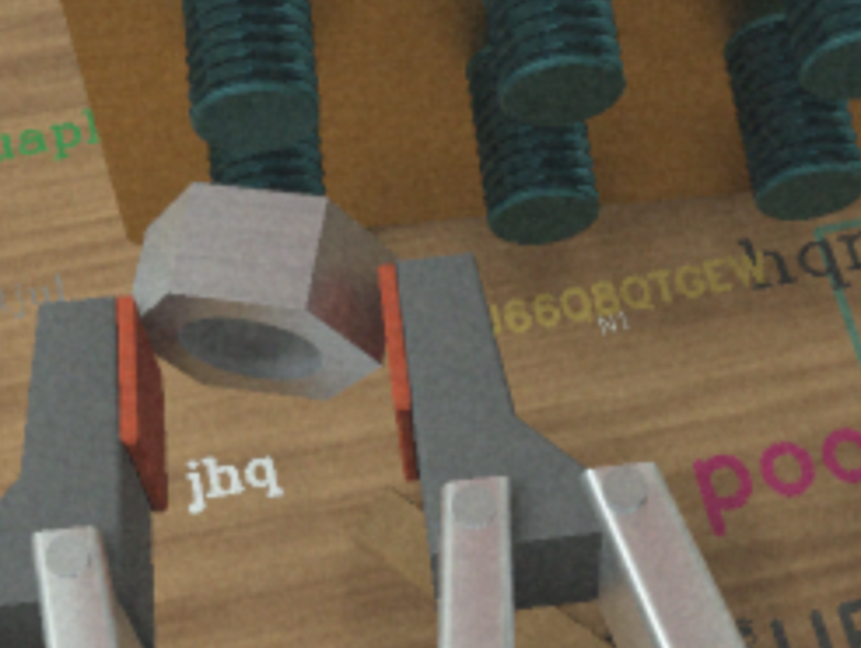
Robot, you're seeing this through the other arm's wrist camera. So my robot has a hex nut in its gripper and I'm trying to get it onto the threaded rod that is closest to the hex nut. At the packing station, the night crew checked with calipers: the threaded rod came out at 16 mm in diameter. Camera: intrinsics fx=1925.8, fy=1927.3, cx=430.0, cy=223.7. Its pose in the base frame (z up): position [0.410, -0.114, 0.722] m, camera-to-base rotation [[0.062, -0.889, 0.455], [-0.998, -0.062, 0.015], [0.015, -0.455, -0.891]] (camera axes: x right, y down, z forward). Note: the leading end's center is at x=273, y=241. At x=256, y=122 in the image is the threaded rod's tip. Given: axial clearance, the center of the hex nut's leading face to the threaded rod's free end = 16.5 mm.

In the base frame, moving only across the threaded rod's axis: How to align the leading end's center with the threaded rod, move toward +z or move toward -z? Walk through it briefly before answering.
Move to the right ≈ -0.9 mm, along [0.17, -0.98, -0.02]
Move away from the viewer ≈ 1.3 mm, along [0.00, 0.02, -1.00]
z: -0.9 × -0.02 + 1.3 × -1.0 = -1.3 mm
=> -z
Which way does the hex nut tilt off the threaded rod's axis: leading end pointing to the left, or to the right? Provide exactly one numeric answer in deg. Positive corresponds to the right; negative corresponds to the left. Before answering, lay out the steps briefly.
Leading end at x=273, y=241
10 mm back along its center line: x=257, y=320
If it were straight, that would be at x=280, y=320
The difference has a component of 22.9 px to the left
At about 8.97 px/mm, that's 22.9 / 8.97 = 2.6 mm
Its tail end leans asin(2.6 / 10) = 15° that way, so its leading end points to the right
=> 15
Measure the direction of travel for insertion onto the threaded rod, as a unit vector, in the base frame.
[0.99, 0.17, 0.00]
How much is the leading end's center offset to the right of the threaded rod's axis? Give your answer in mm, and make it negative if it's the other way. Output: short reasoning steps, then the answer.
Leading end at x=273, y=241, threaded rod at x=256, y=122
Gap along the axis ≈ 16.5 mm
Pushed straight on, it lands at x=263, y=116
Its miss has a component of 7.4 px to the right
Scale that way ≈ 8.47 px/mm
Offset = 7.4 / 8.47 = 0.9 mm
=> 0.9
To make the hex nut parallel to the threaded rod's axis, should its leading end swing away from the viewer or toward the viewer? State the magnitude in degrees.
Away, 1°
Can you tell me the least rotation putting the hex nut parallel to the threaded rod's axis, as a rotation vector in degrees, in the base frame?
[0, 0, 15]
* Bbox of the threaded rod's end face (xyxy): [195, 90, 317, 152]
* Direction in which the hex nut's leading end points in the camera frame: [0.15, -0.88, 0.45]
